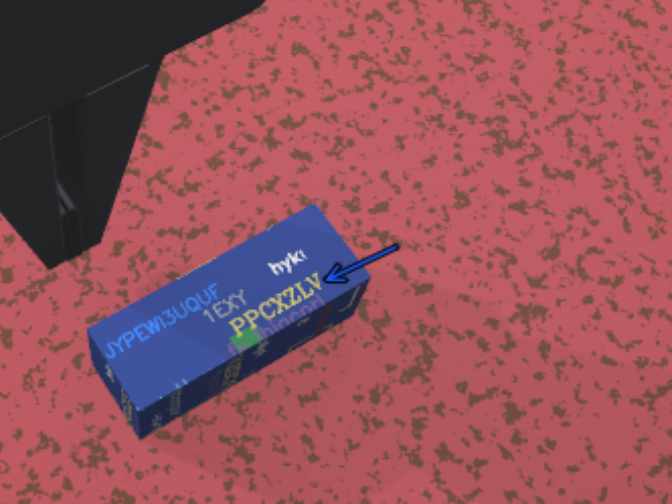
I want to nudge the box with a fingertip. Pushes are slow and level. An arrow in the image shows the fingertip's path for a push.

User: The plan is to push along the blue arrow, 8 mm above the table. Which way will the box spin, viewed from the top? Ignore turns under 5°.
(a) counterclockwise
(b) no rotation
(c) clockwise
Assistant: b
